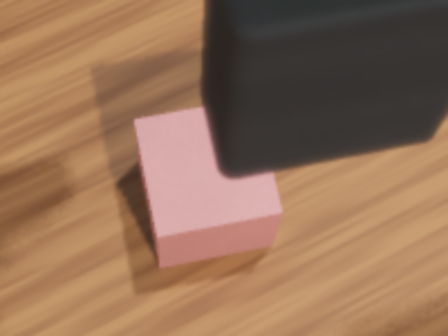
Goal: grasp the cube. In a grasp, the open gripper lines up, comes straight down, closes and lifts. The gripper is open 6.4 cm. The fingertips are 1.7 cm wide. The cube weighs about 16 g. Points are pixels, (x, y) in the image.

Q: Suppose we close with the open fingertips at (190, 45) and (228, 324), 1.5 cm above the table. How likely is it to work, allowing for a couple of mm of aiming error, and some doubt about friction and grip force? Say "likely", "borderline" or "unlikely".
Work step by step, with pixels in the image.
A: Way in: clear.
The fingers overlap it by 1.1 cm from their tips.
Width at the pads: 2.6 cm
Once gripped, the pads press on it head-on.
Weight: about 16 g
Center of mass: (205, 185), 0.1 cm horizontally from the middle of where it's gripped
The pads can hold that.
Answer: likely
